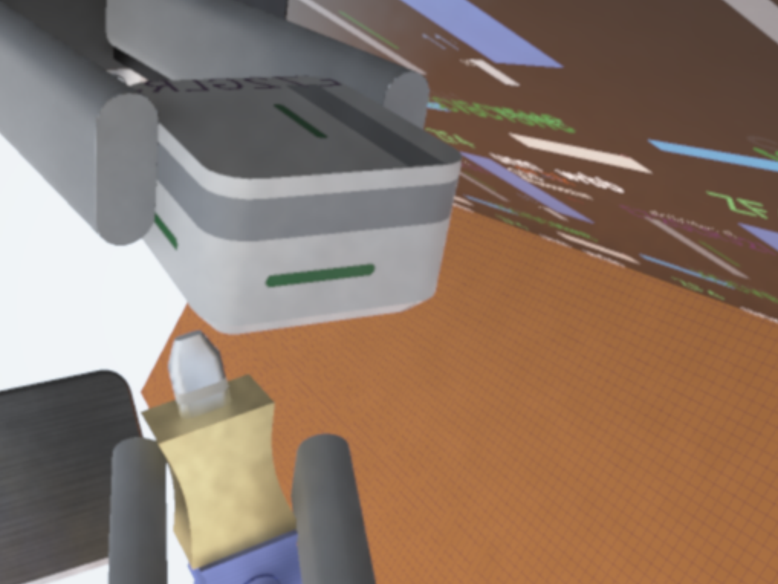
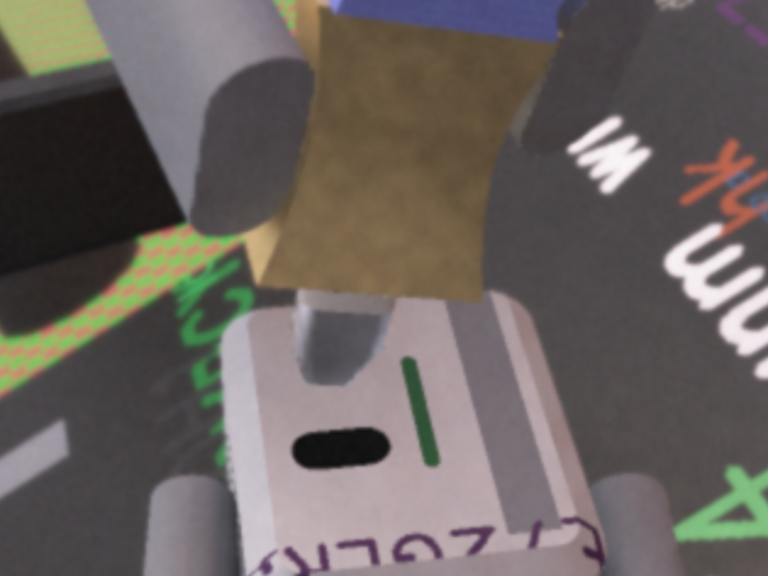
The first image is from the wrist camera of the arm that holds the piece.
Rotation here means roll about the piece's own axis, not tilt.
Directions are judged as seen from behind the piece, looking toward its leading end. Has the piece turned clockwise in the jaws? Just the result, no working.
yes
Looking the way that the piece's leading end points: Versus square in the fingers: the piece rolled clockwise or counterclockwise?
clockwise
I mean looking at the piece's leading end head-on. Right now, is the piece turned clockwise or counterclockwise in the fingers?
counterclockwise
